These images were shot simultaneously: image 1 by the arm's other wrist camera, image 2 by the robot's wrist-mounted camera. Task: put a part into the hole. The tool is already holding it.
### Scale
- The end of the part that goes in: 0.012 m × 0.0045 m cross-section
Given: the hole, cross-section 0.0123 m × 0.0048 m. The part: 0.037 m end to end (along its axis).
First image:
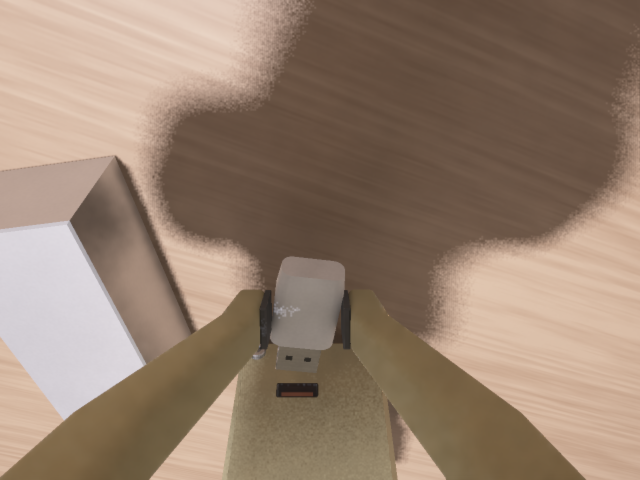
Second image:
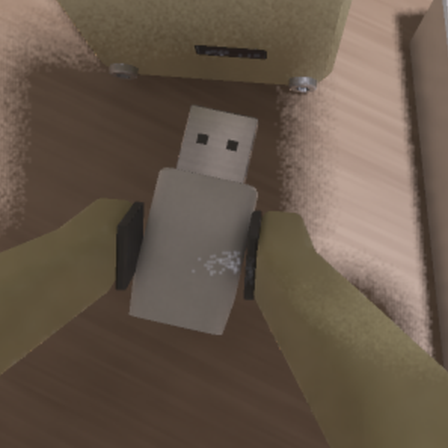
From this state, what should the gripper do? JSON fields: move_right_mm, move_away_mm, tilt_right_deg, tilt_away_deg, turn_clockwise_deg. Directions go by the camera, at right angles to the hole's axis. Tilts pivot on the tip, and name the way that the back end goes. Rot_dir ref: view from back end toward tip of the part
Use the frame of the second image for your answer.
{"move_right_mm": 0.0, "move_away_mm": -0.1, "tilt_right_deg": 8, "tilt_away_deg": -1, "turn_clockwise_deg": 0}
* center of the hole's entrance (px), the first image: (297,390)
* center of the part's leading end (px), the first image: (296,365)
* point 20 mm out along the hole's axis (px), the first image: (295,346)
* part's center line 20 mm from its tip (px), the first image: (304,317)
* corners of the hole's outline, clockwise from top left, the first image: (277,383), (317,383), (317,396), (276,396)
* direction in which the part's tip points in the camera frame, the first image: [-0.14, 0.80, 0.59]
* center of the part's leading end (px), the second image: (225,113)
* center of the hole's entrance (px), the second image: (230,52)
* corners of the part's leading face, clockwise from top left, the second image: (191,103), (258,118), (258,123), (193,109)
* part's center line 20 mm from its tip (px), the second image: (199,224)
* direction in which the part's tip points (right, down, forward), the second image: [0.21, -0.96, 0.16]
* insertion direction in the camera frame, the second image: [0.07, -0.98, 0.17]
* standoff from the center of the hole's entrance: 11.4 mm
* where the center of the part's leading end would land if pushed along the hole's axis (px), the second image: (230,52)
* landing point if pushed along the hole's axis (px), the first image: (297,389)
